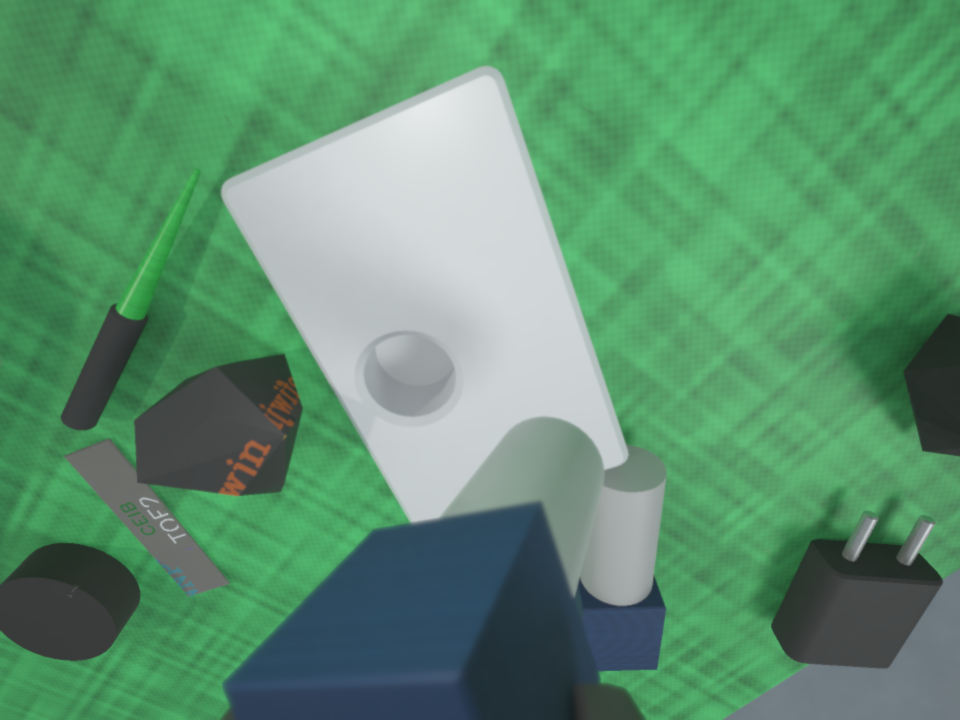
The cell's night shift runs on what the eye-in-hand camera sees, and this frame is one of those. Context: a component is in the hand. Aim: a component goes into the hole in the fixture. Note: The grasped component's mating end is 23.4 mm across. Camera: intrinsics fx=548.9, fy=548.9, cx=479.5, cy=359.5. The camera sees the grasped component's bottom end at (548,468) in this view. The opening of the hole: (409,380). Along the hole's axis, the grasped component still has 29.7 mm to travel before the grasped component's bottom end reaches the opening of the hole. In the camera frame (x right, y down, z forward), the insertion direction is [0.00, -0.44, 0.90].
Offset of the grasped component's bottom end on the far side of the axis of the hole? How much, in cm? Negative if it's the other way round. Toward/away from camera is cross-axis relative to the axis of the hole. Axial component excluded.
0.46

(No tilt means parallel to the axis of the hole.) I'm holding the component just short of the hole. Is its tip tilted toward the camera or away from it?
Away from the camera.

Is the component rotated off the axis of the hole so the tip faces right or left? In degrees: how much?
19° right

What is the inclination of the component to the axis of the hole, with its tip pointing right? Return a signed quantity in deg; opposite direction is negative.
19
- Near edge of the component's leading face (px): (555,417)
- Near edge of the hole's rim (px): (407,338)
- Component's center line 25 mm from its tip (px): (519,527)
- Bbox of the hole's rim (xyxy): [362, 338, 455, 420]
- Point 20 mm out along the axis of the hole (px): (398,422)
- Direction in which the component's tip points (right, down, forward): [0.32, -0.22, 0.92]
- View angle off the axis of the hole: 29°
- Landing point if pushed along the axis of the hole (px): (535,399)
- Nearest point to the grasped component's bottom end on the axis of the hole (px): (392,447)
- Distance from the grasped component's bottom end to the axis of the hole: 3.34 cm
